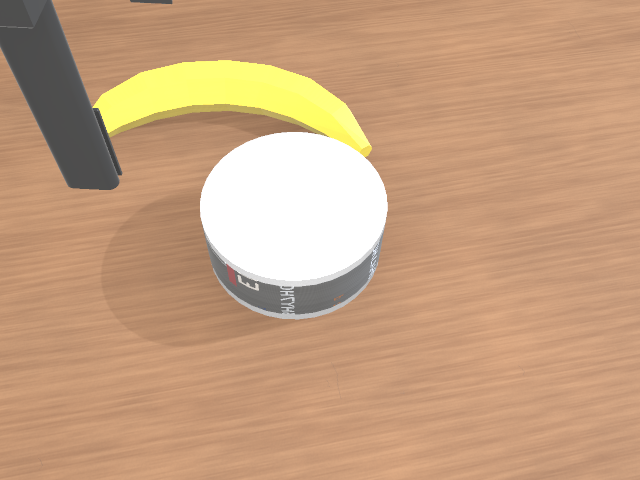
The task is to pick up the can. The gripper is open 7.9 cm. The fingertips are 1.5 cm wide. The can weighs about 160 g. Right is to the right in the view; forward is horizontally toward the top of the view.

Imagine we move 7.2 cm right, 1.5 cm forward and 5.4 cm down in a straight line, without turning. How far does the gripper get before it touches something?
All the way
